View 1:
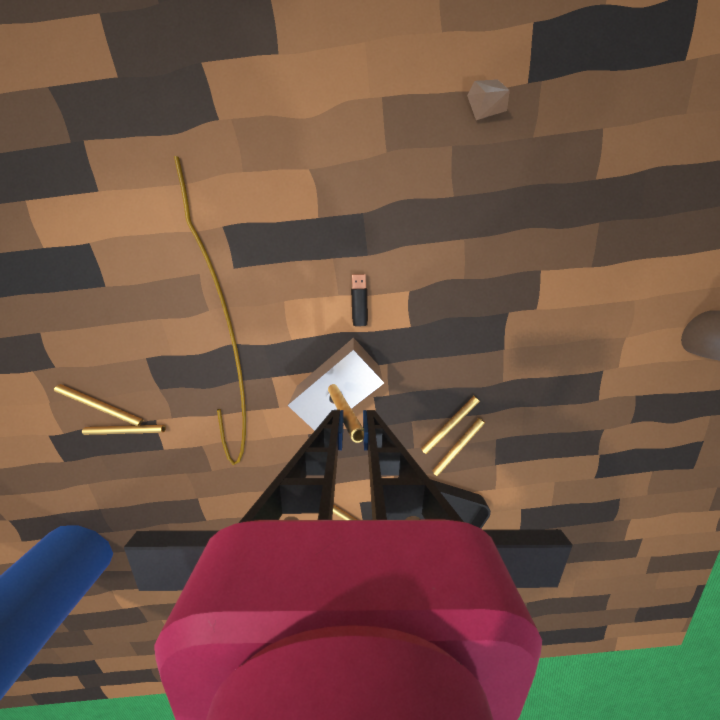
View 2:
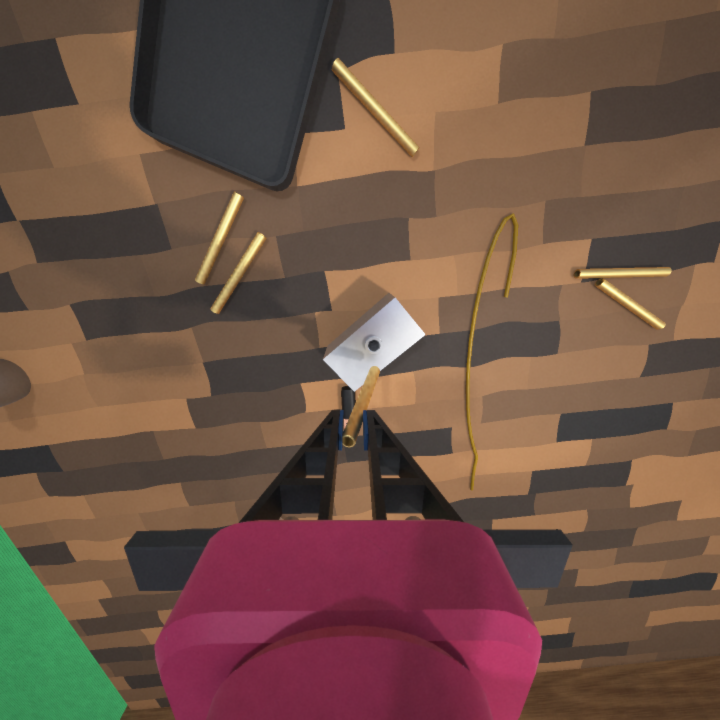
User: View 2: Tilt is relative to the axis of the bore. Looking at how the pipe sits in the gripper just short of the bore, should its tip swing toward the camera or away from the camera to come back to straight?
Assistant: Its tip should swing 3.8° away from the camera.
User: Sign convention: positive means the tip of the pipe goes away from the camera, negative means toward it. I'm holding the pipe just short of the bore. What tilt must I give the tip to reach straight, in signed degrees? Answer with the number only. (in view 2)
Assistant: 3.8
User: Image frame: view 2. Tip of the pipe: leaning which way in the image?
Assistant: Right
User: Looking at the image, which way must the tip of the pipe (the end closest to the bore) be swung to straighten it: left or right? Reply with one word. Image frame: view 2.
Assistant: left
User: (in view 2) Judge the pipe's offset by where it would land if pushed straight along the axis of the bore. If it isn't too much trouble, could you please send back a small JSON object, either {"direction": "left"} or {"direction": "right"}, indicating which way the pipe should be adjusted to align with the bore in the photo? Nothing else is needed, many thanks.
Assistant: {"direction": "right"}
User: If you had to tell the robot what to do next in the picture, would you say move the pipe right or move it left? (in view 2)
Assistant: I'd say move it right.
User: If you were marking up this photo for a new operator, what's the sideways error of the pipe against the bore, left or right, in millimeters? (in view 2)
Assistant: Left, 3.3 mm
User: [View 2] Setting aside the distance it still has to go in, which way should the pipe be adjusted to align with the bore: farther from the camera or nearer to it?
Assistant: Nearer
